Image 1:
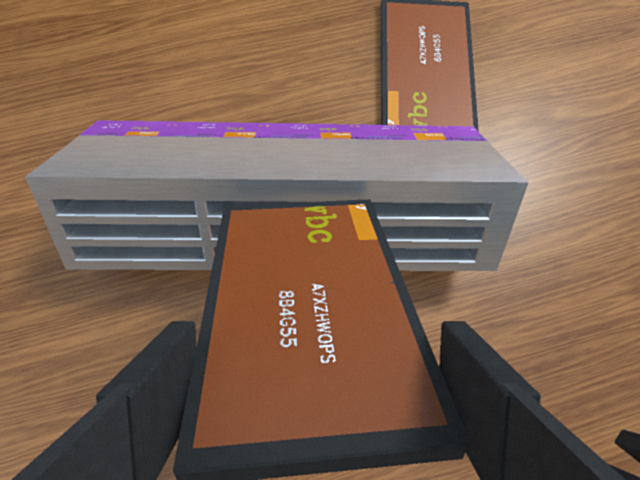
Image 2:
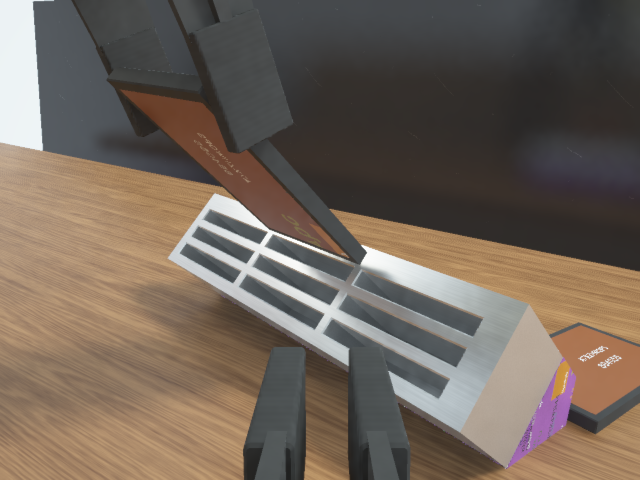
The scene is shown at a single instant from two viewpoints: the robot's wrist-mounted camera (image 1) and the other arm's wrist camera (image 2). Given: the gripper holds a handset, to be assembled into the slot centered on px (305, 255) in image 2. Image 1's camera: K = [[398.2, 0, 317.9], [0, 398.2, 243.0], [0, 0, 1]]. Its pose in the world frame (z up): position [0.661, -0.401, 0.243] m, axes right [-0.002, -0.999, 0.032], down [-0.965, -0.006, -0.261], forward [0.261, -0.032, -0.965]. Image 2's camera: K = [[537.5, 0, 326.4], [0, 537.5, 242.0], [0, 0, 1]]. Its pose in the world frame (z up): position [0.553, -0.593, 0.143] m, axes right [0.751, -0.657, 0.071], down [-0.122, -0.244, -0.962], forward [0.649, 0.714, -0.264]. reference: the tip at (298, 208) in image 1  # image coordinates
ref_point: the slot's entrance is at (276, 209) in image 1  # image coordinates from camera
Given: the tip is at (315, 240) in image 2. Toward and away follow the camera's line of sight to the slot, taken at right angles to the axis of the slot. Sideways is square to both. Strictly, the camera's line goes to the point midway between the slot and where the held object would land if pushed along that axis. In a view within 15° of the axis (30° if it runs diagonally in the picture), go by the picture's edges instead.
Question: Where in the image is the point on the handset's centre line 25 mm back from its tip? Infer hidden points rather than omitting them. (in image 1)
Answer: (301, 240)
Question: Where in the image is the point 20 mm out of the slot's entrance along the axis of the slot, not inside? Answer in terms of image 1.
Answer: (273, 232)
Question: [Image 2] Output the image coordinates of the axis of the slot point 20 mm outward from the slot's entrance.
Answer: (283, 235)
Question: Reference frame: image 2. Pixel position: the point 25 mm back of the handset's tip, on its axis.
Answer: (288, 213)
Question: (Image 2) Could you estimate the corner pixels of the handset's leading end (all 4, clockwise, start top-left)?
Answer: (276, 220), (366, 253), (360, 264), (270, 229)
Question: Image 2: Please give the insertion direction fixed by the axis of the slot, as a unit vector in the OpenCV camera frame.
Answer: [0.53, 0.52, 0.67]
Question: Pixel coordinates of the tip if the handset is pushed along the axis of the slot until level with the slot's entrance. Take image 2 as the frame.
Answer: (325, 251)
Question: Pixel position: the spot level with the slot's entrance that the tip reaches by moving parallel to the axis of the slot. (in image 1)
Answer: (298, 198)
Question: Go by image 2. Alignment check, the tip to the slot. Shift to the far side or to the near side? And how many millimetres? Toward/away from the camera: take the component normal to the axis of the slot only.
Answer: 9.0 mm to the far side
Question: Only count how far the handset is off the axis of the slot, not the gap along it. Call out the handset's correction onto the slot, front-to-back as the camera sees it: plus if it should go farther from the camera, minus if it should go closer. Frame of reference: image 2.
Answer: +9.0 mm
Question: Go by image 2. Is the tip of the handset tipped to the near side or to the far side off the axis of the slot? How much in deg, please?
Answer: 4.1° to the far side
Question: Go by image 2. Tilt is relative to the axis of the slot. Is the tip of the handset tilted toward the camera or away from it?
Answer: away
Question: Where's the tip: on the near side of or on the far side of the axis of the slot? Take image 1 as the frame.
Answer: near side
